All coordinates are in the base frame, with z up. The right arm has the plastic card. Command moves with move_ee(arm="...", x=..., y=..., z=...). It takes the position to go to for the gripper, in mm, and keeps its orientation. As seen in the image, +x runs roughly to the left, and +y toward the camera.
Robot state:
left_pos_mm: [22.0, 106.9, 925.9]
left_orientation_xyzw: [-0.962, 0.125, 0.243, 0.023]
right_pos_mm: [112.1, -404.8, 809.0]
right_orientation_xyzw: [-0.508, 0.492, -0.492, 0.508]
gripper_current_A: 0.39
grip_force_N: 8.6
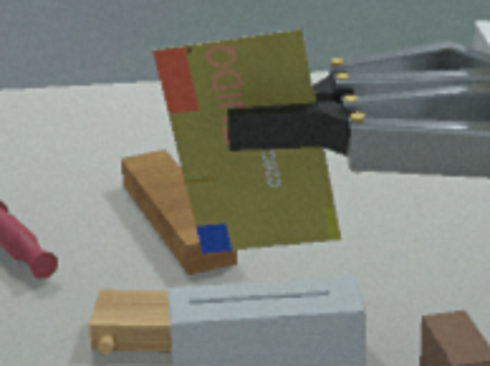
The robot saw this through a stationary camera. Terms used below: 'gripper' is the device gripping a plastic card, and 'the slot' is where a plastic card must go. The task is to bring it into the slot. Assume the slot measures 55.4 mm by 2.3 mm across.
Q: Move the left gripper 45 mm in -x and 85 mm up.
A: move_ee(arm="left", x=-23.0, y=106.9, z=1010.9)
